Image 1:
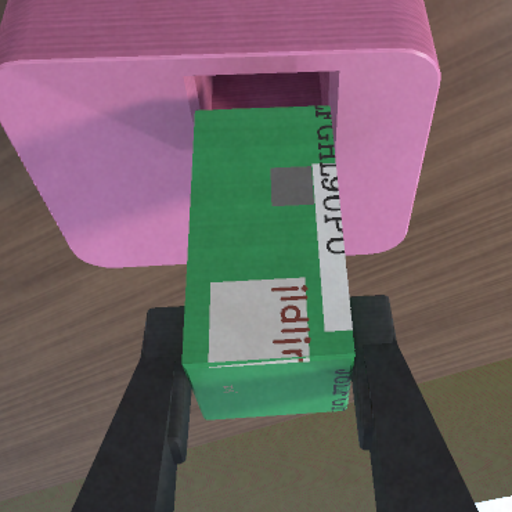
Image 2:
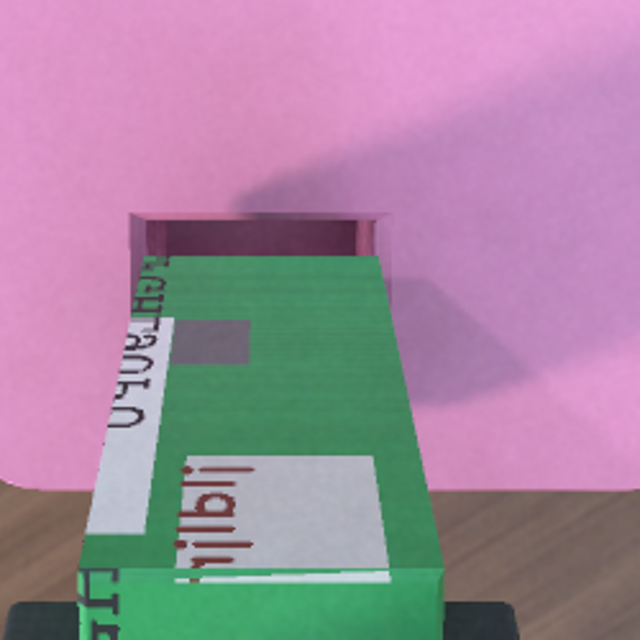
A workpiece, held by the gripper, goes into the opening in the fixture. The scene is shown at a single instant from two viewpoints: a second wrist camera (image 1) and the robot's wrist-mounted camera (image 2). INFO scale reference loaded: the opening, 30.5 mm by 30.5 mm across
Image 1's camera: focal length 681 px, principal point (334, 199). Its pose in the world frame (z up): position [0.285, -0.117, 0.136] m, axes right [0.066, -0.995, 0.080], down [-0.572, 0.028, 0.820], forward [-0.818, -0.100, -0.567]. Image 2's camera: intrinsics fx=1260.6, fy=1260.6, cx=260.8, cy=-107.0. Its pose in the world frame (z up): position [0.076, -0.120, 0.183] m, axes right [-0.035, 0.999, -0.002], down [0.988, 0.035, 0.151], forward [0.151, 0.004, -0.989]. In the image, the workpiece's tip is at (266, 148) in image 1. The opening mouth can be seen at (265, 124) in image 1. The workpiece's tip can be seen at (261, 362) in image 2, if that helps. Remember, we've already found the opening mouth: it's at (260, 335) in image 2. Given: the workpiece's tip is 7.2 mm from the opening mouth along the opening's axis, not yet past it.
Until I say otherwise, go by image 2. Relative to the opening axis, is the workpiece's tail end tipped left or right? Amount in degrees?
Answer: 0.1° right
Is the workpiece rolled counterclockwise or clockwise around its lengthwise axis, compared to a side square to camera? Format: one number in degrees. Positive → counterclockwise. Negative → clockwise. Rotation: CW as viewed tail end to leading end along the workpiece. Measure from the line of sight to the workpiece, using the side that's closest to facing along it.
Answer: 0.0
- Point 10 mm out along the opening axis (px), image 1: (266, 157)
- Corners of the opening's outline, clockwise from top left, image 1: (193, 82), (330, 77), (327, 161), (209, 166)
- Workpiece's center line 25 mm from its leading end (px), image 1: (268, 238)
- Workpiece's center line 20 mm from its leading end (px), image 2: (261, 455)
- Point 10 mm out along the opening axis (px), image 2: (260, 374)
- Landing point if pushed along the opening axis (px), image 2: (261, 334)
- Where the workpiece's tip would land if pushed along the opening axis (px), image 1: (265, 125)
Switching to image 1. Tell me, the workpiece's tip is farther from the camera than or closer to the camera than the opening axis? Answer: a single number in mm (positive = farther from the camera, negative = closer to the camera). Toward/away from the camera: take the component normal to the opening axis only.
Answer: 0.1
